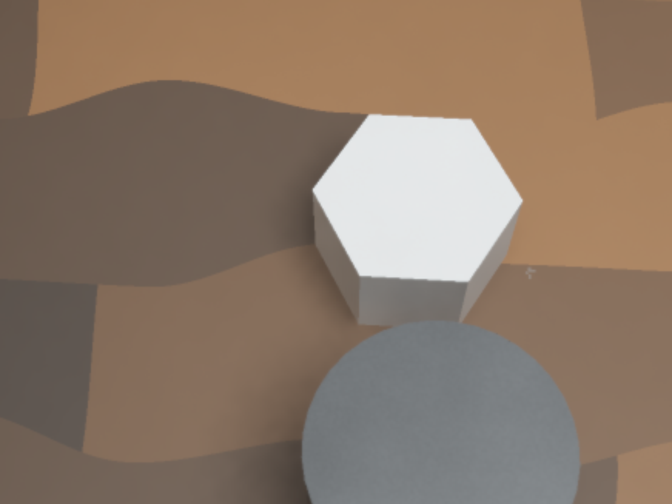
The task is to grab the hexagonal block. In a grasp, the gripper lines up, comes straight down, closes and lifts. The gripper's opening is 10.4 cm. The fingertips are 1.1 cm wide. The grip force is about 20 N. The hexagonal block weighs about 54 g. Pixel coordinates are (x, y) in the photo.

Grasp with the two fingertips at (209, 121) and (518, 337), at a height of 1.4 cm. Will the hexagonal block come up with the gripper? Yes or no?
Yes
